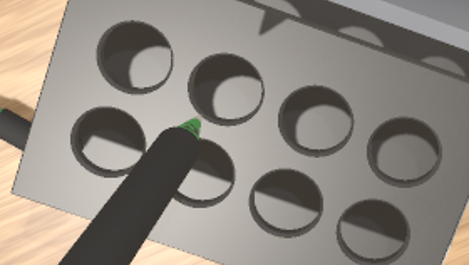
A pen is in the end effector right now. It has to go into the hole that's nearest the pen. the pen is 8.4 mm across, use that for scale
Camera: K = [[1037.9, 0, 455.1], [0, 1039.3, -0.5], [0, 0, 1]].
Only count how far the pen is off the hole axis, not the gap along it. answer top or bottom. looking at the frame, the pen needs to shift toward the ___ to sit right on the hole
bottom

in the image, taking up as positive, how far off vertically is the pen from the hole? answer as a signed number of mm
+2.5 mm

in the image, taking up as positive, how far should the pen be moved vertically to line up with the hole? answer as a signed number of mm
-2.5 mm
